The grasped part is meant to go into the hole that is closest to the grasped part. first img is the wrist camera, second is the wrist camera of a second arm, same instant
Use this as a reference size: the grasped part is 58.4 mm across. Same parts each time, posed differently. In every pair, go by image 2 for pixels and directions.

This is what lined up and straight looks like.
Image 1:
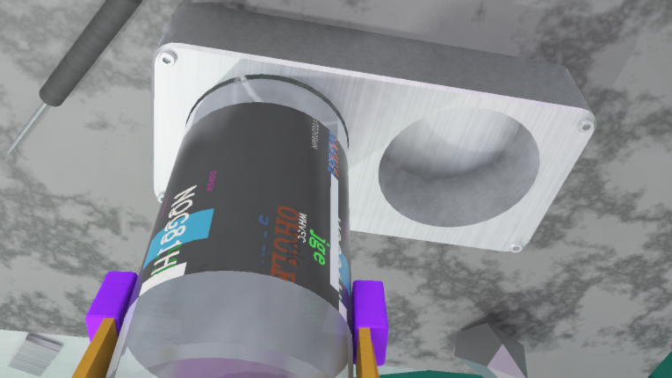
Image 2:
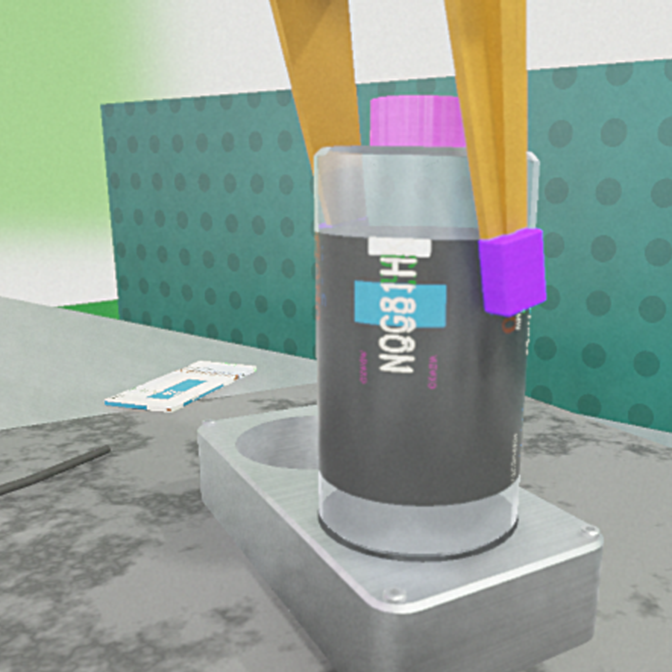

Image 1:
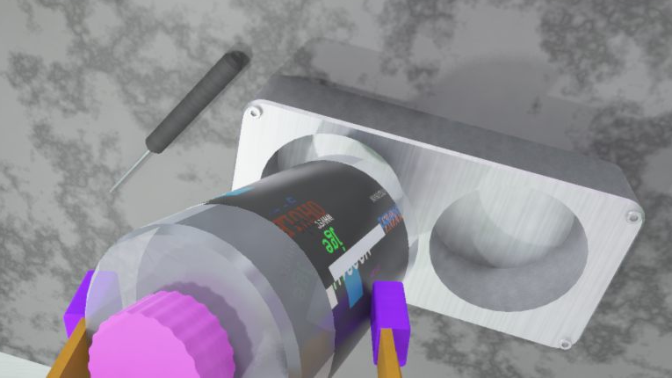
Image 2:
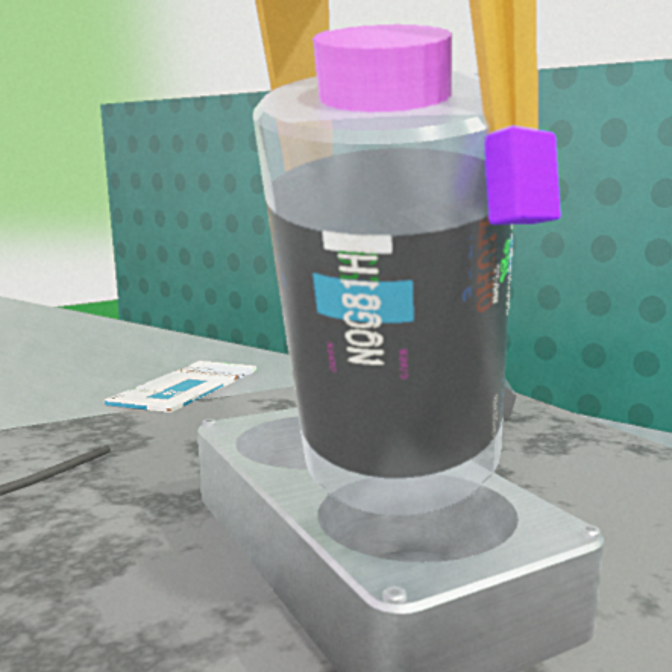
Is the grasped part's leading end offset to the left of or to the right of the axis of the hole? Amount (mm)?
Left, 5 mm

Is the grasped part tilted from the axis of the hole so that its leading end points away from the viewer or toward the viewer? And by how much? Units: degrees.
Away, 20°

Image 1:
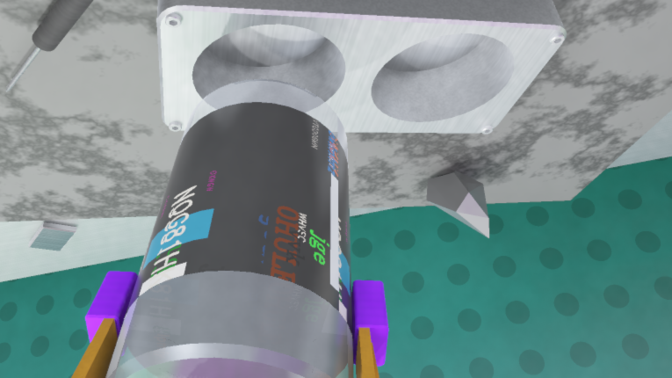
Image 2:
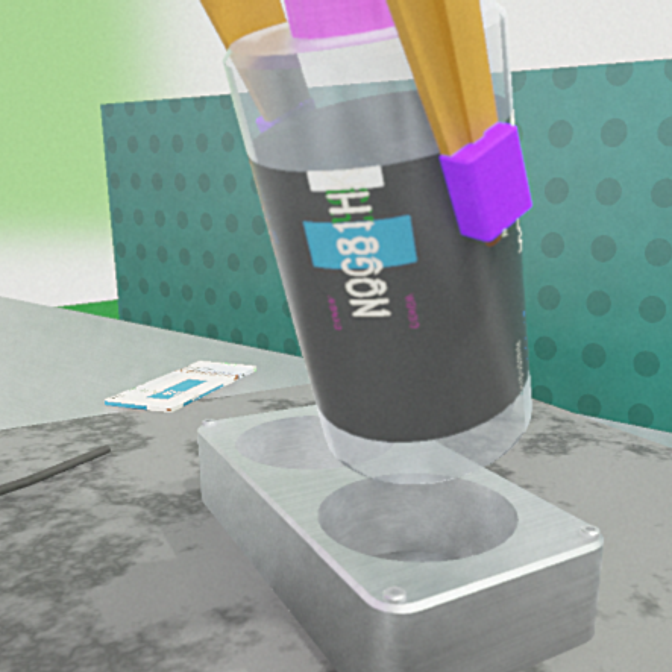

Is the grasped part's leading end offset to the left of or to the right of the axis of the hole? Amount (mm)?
Right, 2 mm

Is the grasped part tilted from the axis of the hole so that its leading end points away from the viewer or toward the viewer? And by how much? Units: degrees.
Away, 19°

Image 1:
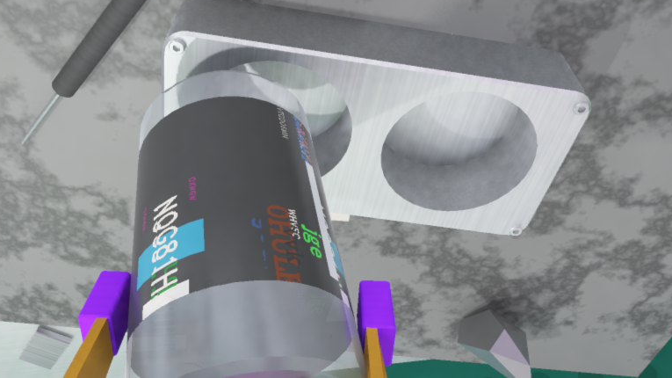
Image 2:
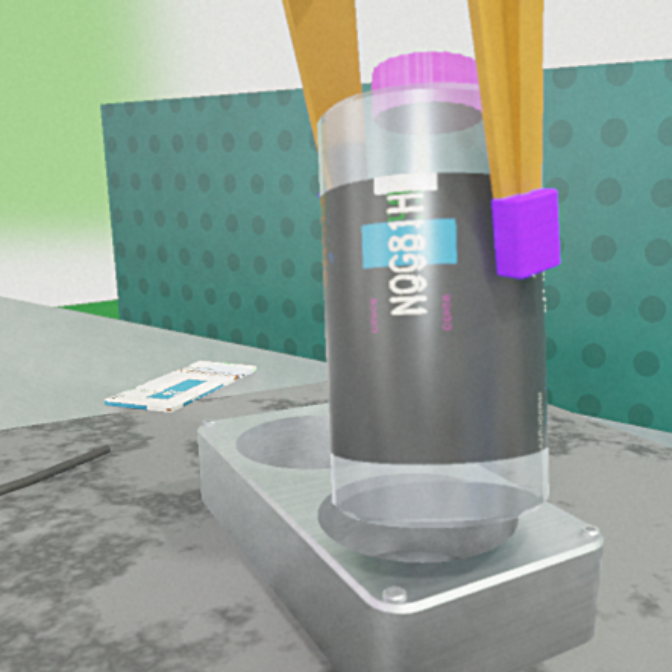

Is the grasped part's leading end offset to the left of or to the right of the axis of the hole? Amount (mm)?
Right, 6 mm

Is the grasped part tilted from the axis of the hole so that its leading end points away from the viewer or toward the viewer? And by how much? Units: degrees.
Toward, 12°

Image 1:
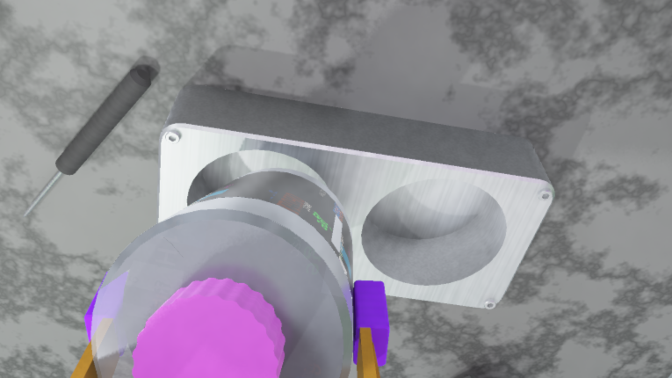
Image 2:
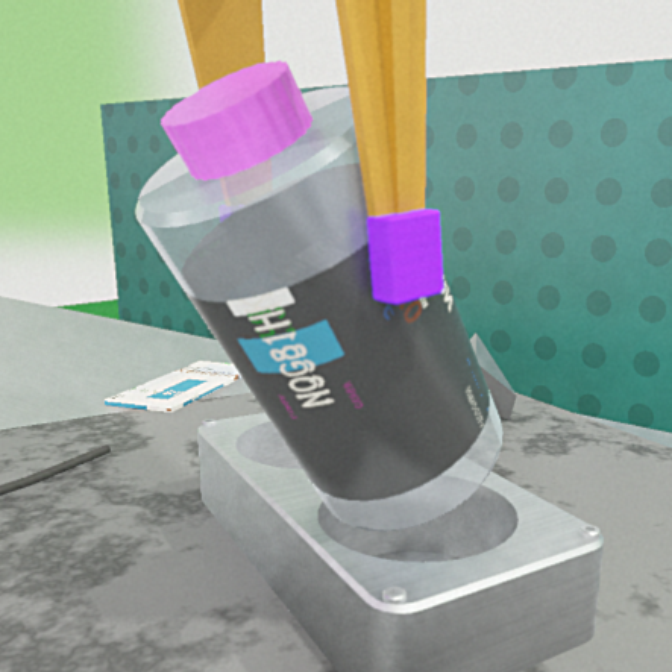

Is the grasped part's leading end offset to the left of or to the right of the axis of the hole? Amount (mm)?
Left, 2 mm

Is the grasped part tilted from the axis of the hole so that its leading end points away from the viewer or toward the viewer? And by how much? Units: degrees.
Away, 24°

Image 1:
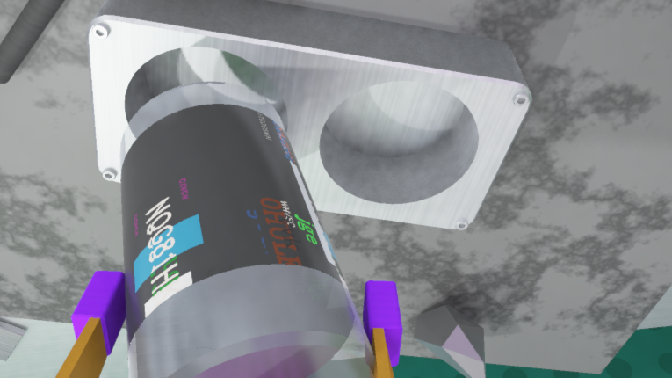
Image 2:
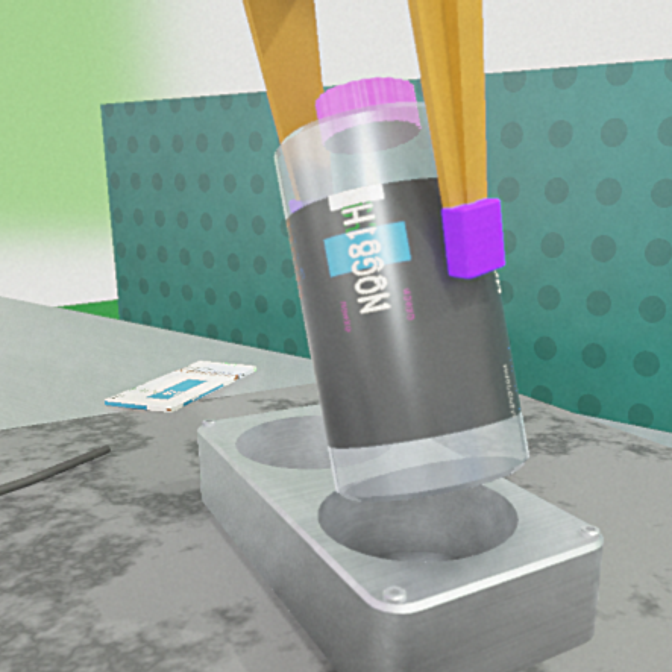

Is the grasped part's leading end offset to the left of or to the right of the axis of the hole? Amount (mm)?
Right, 4 mm

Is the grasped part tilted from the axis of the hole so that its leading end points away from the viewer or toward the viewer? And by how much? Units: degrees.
Toward, 13°
